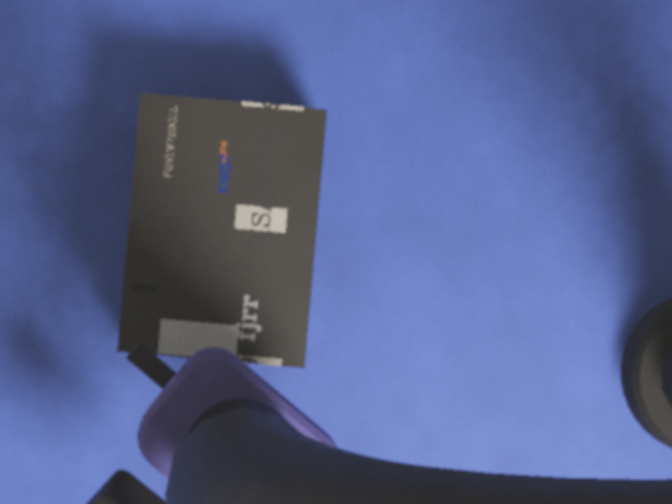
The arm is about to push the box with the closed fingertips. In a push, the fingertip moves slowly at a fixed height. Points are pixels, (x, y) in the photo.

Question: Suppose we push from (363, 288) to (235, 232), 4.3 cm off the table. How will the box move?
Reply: It slides along with almost no turn.
